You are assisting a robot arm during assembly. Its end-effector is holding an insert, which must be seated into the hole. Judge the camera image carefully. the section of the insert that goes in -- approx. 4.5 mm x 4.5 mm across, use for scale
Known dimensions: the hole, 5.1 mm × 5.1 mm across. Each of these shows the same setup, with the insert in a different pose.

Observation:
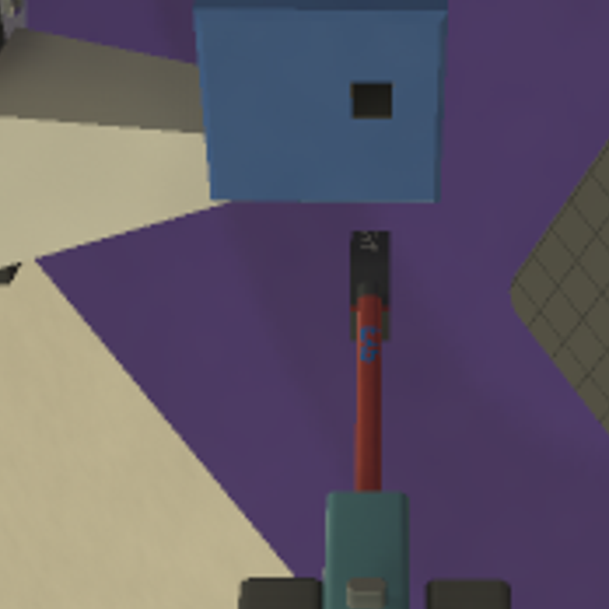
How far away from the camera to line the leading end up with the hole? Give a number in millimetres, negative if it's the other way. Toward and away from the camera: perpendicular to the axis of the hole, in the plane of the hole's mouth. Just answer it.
0
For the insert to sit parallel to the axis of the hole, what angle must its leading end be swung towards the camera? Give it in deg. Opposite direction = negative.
0
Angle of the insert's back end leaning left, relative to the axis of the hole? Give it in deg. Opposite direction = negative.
0
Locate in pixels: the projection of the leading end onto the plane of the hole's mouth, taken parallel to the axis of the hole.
(371, 100)
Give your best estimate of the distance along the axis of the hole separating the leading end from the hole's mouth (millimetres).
28

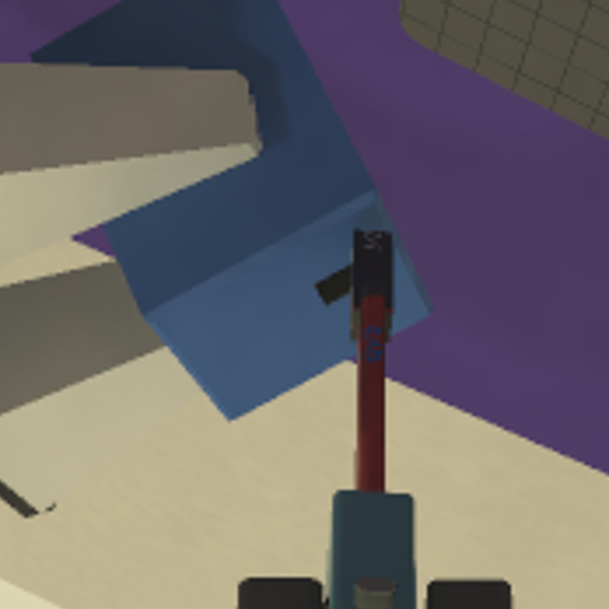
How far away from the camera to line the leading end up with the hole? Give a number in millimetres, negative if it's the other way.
+8
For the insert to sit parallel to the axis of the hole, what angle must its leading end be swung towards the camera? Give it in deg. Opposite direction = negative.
+19
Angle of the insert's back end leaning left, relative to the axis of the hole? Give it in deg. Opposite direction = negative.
+18
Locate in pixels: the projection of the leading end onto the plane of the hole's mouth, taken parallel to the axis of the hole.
(362, 226)
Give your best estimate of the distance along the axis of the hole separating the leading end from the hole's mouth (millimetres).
3

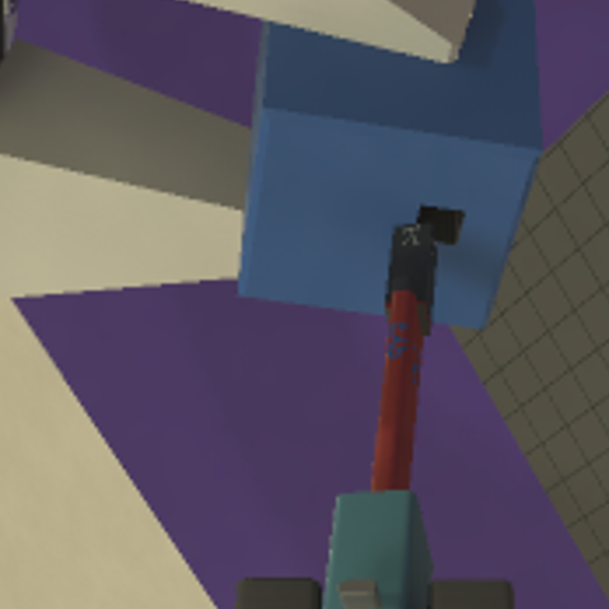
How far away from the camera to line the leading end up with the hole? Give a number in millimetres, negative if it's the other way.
-2
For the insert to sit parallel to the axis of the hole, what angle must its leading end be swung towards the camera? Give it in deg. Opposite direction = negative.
+3
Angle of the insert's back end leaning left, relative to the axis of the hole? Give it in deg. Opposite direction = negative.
+4
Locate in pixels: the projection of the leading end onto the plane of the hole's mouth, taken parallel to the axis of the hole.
(416, 236)
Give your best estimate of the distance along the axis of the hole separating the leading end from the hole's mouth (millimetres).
0
